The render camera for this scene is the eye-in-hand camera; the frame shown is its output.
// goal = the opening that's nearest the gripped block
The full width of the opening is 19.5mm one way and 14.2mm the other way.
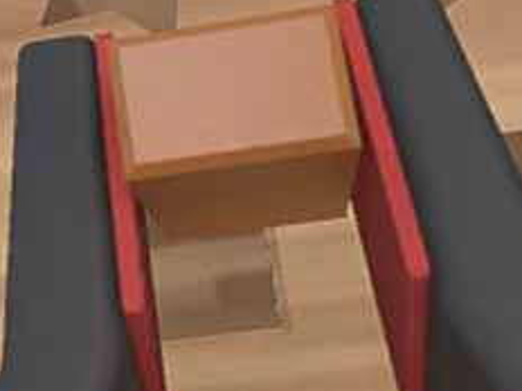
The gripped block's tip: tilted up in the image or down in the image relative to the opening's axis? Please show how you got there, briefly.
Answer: Tip at (248, 176)
30 mm back along its center line: (232, 105)
If it were straight, that would be at (250, 80)
The difference has a component of 24.2 px down in the image
At about 14.56 px/mm, that's 24.2 / 14.56 = 1.7 mm
Its tail end leans asin(1.7 / 30) = 3° that way, so its tip points up in the image
=> up
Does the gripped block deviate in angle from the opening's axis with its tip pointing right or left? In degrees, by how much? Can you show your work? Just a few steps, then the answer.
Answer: Tip at (248, 176)
30 mm back along its center line: (232, 105)
If it were straight, that would be at (250, 80)
The difference has a component of 19.6 px left
At about 15.4 px/mm, that's 19.6 / 15.4 = 1.3 mm
Its tail end leans asin(1.3 / 30) = 2° that way, so its tip points right
=> 2° right
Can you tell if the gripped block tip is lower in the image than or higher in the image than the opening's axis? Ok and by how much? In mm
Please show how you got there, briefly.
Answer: Tip at (248, 176), opening at (169, 265)
Gap along the axis ≈ 21.0 mm
Pushed straight in, it lands at (247, 221)
Its miss has a component of 41.3 px up in the image
Scale that way ≈ 10.07 px/mm
Offset = 41.3 / 10.07 = 4.1 mm
=> 4.1 mm higher
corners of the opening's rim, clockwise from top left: (62, 208), (257, 182), (281, 325), (80, 349)
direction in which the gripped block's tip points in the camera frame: [0.23, 0.24, 0.94]
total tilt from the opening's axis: 4°
